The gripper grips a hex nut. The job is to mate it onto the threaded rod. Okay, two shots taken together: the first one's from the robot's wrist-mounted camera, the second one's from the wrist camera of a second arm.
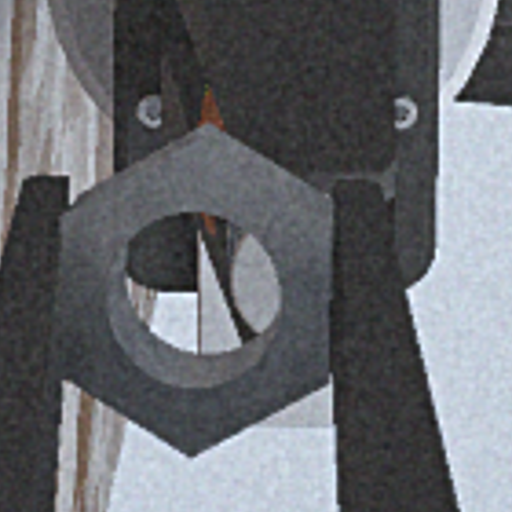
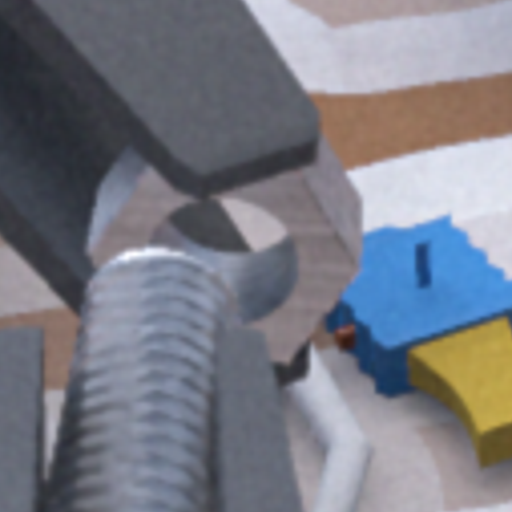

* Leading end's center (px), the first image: [206, 270]
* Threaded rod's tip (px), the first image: [300, 277]
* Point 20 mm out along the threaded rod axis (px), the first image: [311, 332]
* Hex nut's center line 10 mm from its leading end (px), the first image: [193, 299]
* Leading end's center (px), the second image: [222, 263]
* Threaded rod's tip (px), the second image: [162, 309]
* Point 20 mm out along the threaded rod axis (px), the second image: [188, 143]
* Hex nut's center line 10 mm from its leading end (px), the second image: [231, 194]
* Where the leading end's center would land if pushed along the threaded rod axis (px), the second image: [206, 392]
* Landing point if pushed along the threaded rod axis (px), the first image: [206, 235]
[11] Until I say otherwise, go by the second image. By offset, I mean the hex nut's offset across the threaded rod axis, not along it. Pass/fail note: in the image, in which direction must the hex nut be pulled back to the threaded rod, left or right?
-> Left
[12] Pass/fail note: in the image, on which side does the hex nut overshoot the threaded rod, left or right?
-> Right
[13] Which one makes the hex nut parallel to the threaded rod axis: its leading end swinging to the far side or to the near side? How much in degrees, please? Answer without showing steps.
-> Far side, 4.9°
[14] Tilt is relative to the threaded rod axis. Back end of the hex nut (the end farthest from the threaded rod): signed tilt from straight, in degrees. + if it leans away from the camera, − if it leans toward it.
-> 4.9°
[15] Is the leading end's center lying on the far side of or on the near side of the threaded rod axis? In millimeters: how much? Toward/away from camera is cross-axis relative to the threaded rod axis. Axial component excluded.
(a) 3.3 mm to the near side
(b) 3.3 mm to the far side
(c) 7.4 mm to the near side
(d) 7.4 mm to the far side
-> d
